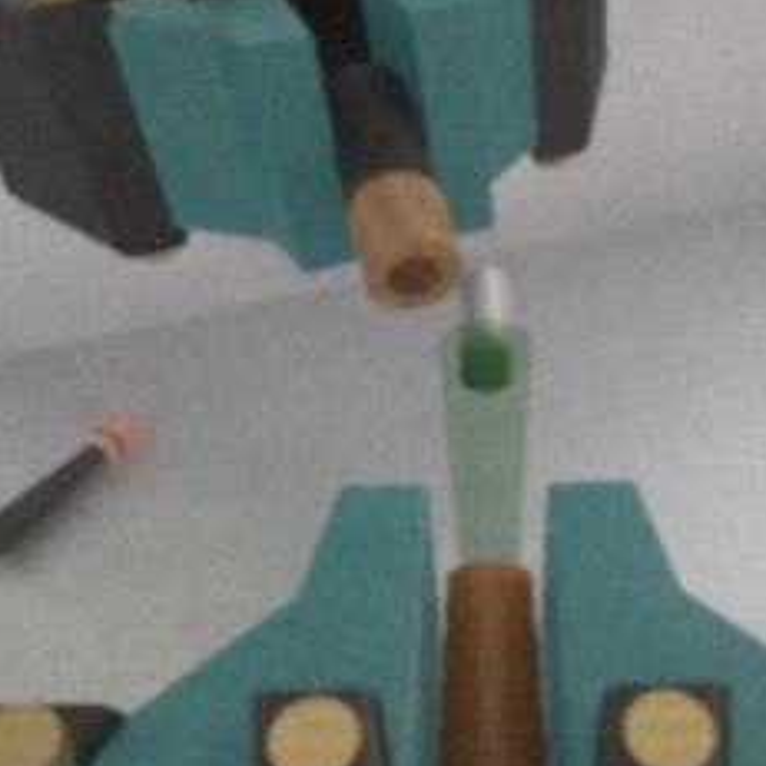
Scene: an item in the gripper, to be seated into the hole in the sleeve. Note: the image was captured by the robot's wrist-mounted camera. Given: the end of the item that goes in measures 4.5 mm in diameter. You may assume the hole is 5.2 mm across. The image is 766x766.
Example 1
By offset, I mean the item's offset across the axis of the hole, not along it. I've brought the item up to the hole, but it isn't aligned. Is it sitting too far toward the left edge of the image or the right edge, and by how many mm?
The right edge, 5.8 mm
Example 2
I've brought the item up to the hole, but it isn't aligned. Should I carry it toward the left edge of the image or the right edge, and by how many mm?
The left edge, 5.8 mm
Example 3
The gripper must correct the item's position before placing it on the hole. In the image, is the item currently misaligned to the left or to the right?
To the right
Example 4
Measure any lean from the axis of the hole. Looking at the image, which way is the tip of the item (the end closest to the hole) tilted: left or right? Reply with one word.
right
